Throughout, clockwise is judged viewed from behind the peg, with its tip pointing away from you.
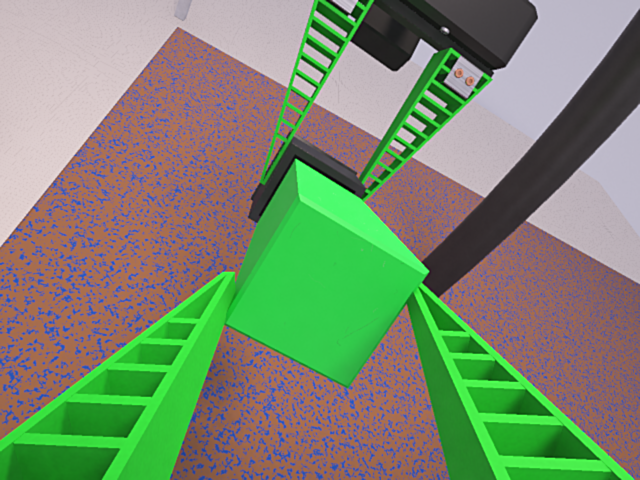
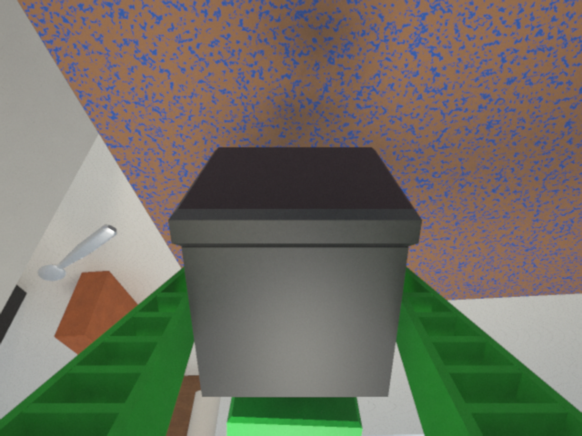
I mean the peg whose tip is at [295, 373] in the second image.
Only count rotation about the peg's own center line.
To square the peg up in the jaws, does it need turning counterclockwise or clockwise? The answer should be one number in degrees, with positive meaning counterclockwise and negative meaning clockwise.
29
